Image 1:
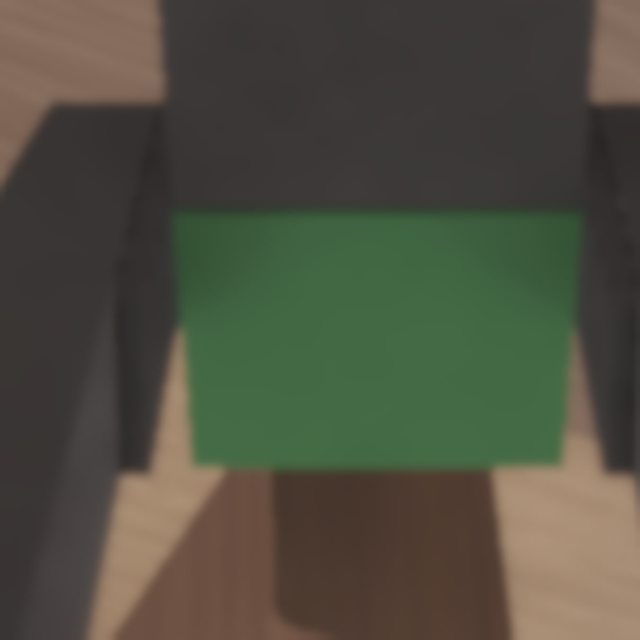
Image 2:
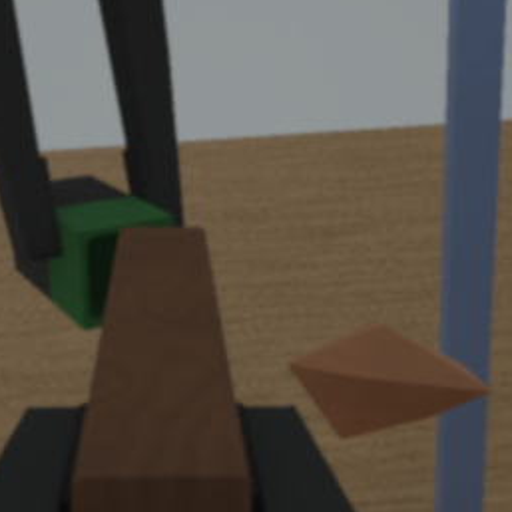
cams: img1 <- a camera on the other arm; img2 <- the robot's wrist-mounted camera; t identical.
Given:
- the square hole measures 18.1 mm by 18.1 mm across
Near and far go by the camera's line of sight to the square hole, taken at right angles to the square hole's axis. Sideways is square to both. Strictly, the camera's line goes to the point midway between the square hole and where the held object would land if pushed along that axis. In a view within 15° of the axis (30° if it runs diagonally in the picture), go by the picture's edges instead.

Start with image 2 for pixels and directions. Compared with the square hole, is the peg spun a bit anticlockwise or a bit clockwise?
clockwise
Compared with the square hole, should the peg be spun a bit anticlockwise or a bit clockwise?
anticlockwise
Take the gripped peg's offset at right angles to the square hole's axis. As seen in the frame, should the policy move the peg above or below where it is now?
Below
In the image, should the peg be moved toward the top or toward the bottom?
Bottom
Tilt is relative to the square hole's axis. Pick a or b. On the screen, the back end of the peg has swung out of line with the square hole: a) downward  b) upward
a
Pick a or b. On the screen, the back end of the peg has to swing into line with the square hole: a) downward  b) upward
b
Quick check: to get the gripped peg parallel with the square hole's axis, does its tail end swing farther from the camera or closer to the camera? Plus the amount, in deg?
23° farther
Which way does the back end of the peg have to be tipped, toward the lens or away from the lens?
Away from the lens
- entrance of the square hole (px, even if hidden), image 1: (377, 317)
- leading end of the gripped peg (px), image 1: (390, 532)
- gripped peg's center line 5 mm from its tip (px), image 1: (354, 580)
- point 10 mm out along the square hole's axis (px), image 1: (377, 426)
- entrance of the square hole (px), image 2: (129, 272)
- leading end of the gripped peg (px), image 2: (162, 268)
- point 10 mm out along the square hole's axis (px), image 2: (151, 287)
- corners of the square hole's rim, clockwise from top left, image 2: (85, 237), (167, 223), (170, 305), (90, 323)
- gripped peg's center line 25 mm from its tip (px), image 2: (162, 312)
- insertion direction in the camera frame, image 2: [-0.48, -0.20, 0.85]
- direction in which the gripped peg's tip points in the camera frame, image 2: [-0.03, -0.19, 0.98]
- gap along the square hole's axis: 0.0136 m
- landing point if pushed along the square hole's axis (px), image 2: (132, 249)
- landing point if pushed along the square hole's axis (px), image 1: (391, 384)
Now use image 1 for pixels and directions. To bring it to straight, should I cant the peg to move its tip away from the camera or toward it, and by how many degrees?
Tip toward the camera, 3°
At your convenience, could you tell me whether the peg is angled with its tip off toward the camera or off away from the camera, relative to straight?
Away
